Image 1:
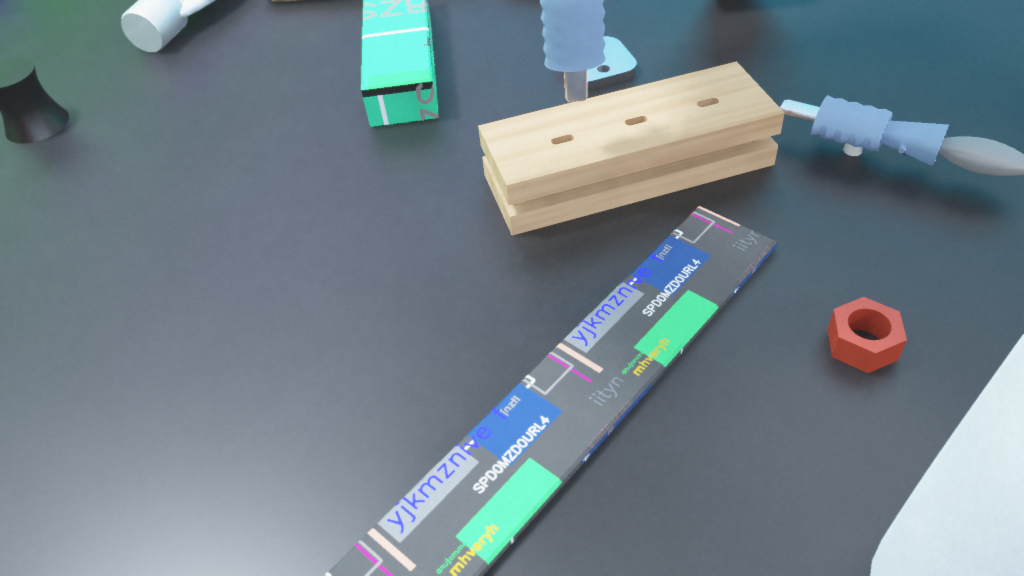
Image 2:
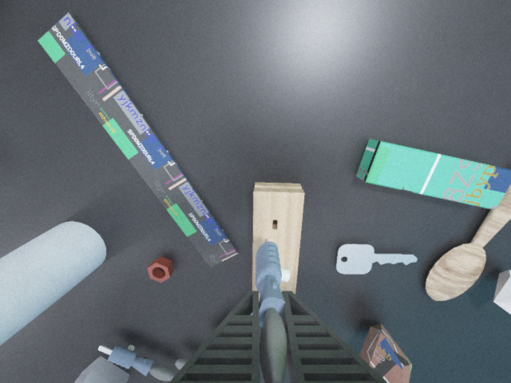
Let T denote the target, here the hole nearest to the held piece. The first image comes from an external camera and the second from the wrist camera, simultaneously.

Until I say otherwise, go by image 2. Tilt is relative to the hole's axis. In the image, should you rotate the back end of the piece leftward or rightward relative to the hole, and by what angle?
Leftward, 2°
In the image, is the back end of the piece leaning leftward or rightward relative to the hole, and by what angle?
Rightward, 2°
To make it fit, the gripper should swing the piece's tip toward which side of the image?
Right
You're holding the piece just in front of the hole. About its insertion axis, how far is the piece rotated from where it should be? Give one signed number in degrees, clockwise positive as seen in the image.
+15°
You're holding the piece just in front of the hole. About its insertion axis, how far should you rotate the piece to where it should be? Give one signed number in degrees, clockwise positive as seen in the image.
-15°
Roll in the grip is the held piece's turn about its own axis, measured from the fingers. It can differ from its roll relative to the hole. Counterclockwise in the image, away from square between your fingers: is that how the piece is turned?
No
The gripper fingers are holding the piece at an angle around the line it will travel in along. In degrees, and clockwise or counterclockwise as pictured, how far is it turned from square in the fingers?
16 degrees, clockwise
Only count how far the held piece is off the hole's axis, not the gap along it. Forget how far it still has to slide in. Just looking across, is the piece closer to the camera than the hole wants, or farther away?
farther away
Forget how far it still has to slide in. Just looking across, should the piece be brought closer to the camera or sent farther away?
closer
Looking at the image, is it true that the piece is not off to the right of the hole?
Yes
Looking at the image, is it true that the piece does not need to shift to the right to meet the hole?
No
